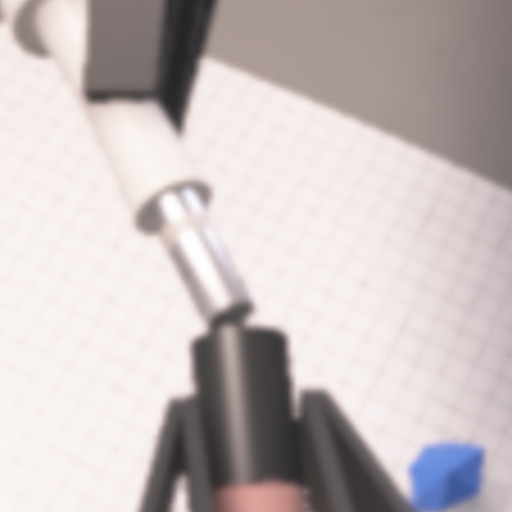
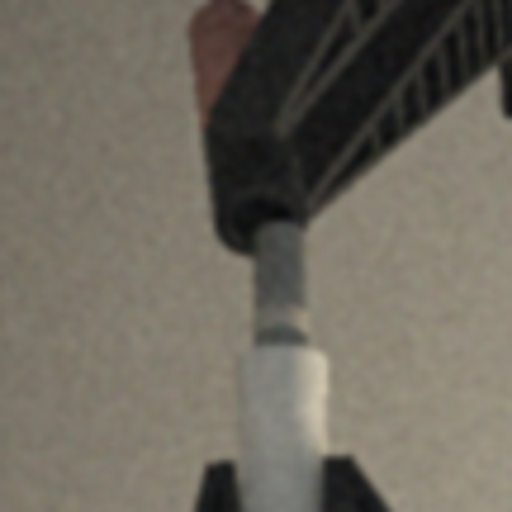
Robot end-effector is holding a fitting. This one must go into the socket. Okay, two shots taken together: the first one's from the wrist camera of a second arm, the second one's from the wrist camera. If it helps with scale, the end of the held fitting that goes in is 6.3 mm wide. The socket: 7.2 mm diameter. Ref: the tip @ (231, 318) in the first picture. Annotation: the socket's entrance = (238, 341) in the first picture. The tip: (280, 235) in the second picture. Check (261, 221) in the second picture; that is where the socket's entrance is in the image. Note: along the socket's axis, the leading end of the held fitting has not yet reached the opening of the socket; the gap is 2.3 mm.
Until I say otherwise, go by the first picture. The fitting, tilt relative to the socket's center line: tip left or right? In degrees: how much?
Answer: Right, 20 deg

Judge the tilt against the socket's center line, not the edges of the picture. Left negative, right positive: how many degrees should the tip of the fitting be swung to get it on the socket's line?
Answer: -20°

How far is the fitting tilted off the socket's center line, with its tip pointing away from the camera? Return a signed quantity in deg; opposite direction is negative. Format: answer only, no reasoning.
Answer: -8

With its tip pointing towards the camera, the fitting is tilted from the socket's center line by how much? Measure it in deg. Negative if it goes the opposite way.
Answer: 8

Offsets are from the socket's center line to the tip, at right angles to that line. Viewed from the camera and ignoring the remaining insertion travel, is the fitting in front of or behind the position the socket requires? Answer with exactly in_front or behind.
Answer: in_front
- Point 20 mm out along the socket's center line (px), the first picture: (223, 186)
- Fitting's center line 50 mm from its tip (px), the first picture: (77, 30)
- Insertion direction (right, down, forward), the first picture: [0.09, 0.97, -0.21]
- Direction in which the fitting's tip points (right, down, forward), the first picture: [0.41, 0.85, -0.33]
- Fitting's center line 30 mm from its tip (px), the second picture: (281, 477)
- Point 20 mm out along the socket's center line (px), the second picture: (282, 338)
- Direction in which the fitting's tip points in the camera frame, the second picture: [0.00, -0.97, 0.26]
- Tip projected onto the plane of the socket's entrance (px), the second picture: (277, 223)
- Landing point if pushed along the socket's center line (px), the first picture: (233, 336)

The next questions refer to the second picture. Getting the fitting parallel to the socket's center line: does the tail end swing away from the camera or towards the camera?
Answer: Towards

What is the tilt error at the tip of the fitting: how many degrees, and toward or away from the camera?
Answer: 20° toward the camera
